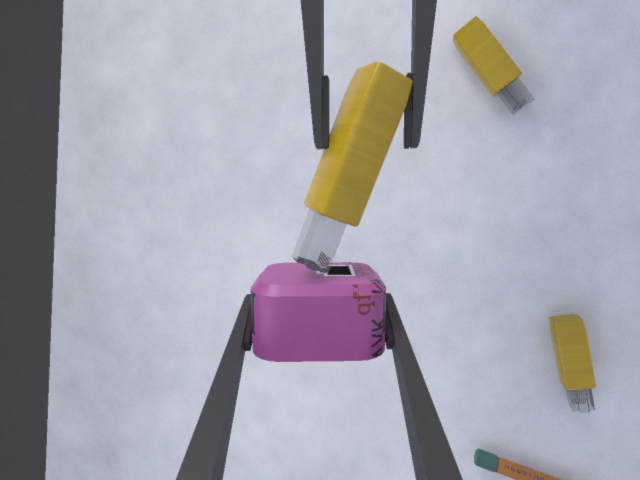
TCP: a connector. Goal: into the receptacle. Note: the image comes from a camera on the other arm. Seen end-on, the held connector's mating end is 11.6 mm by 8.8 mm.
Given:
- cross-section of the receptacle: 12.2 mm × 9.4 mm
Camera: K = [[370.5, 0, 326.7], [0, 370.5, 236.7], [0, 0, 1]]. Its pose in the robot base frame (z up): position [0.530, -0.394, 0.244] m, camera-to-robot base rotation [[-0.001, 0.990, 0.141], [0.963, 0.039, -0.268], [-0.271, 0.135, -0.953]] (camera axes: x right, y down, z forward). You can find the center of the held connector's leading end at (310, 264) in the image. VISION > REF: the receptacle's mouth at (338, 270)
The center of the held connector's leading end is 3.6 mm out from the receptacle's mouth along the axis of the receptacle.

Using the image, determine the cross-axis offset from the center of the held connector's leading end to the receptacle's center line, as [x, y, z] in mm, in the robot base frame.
[-0.1, 6.0, -9.4]
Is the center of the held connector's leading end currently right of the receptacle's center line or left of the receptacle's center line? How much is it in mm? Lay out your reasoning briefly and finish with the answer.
Tip at (310, 264), receptacle at (338, 270)
Gap along the axis ≈ 3.6 mm
Pushed straight in, it lands at (310, 276)
Its miss has a component of 27.8 px left
Scale that way ≈ 3.33 px/mm
Offset = 27.8 / 3.33 = 8.3 mm
Answer: Left, 8.3 mm
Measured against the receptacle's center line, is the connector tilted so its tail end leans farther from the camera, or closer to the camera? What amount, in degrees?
Farther, 1 degree
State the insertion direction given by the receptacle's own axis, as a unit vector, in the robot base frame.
[1.00, 0.00, -0.01]
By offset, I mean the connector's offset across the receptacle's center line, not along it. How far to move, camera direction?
7.4 mm away from the camera.
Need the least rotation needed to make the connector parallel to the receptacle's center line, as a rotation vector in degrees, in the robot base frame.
[0, 7, 20]
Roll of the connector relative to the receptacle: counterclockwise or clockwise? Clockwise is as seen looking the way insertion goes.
Counterclockwise
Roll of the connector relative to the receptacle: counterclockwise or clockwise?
Counterclockwise
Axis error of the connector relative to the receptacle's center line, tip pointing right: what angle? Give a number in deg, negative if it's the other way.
-21
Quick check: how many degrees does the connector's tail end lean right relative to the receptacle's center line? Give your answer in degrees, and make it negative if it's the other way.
21
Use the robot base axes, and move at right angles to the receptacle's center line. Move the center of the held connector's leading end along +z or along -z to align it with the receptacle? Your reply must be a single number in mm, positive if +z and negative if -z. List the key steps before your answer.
Move right ≈ 8.3 mm, along [0.00, 0.96, -0.28]
Move farther from the camera ≈ 7.4 mm, along [-0.01, -0.28, -0.96]
z: 8.3 × -0.28 + 7.4 × -0.96 = -9.4 mm
Answer: -9.4
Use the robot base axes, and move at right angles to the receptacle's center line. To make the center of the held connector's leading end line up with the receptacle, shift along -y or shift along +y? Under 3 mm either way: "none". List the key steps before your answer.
Move right ≈ 8.3 mm, along [0.00, 0.96, -0.28]
Move farther from the camera ≈ 7.4 mm, along [-0.01, -0.28, -0.96]
y: 8.3 × 0.96 + 7.4 × -0.28 = 5.9 mm
Answer: +y
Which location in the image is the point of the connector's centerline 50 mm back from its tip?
(375, 95)
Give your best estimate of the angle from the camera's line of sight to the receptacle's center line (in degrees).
77 degrees
